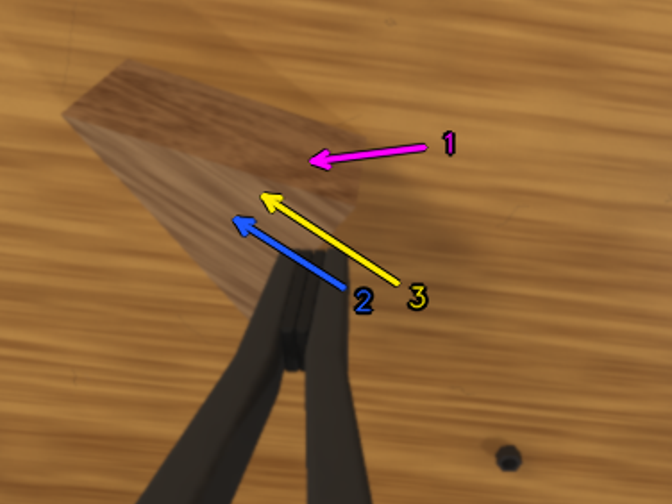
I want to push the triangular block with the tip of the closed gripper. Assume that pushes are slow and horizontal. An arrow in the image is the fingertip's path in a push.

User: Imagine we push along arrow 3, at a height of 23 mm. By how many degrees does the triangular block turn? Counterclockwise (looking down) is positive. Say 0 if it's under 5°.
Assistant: 0
